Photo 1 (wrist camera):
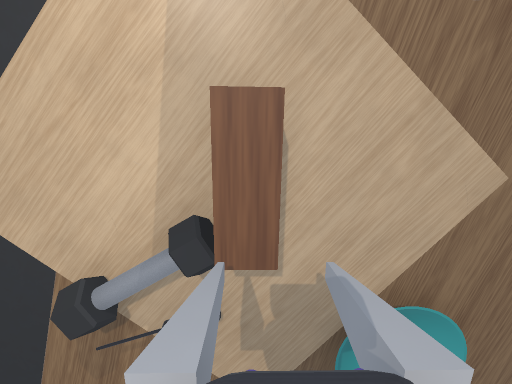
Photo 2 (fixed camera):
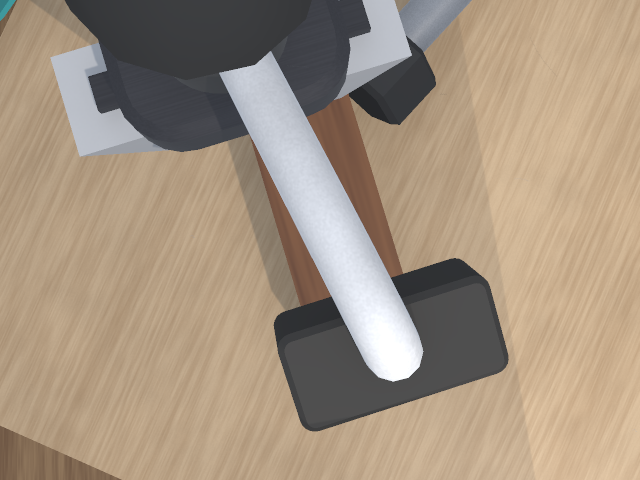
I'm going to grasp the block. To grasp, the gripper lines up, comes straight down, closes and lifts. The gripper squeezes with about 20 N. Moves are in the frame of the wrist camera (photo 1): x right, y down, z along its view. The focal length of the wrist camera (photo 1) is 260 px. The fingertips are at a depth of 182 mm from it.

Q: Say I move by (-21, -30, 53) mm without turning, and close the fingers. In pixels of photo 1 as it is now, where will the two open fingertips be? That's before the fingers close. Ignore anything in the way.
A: (208, 218) and (287, 218)

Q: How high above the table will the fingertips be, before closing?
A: 37 mm

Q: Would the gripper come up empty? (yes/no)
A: no
